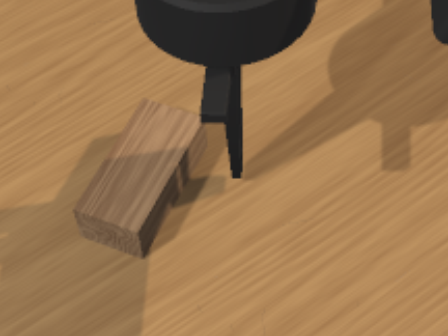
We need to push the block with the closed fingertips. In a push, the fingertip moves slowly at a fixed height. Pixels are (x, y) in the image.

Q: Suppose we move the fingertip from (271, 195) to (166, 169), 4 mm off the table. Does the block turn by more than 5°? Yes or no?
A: Yes
